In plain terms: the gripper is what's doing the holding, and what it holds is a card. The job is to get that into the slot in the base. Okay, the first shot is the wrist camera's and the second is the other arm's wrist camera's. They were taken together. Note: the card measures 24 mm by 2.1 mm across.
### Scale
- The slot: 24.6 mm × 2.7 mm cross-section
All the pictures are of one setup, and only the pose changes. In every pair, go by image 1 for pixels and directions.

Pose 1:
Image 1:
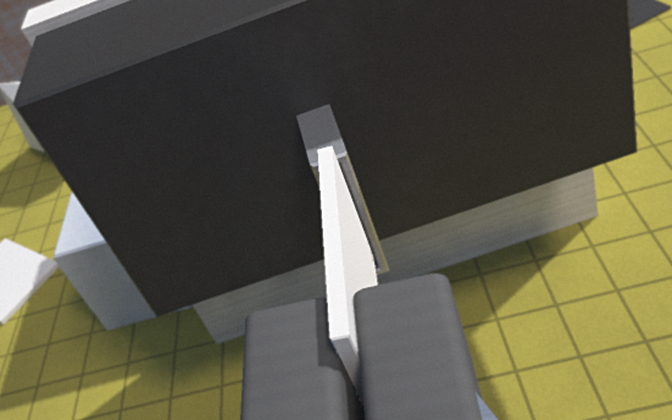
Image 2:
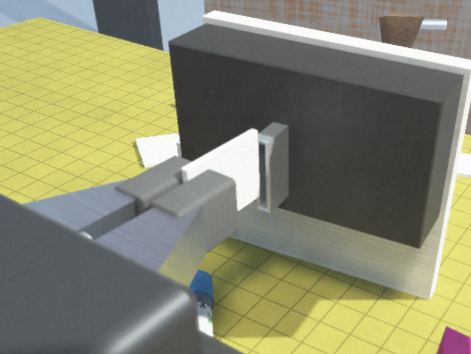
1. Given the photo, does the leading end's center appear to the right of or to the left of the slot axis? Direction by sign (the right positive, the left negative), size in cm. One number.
0.00
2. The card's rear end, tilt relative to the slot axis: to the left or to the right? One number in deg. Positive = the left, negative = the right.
8

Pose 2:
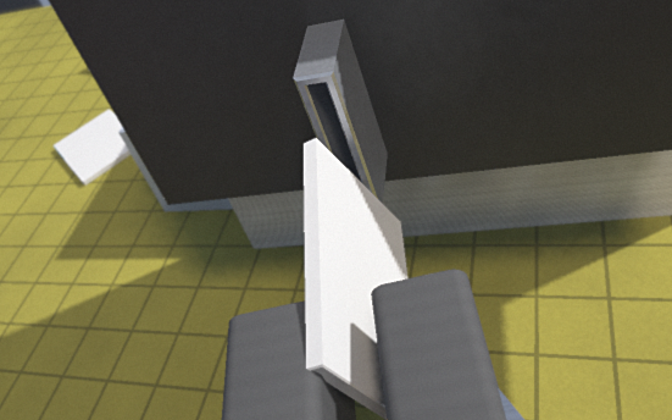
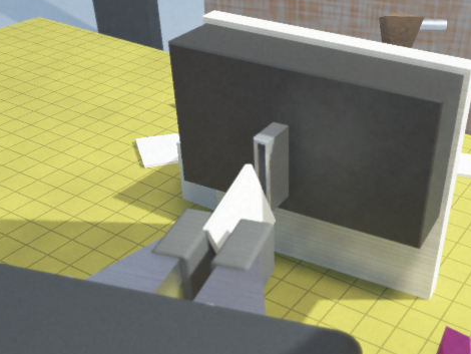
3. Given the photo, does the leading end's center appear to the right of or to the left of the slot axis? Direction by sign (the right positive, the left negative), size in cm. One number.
0.29
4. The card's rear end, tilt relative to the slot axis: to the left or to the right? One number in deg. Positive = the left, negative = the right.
-10
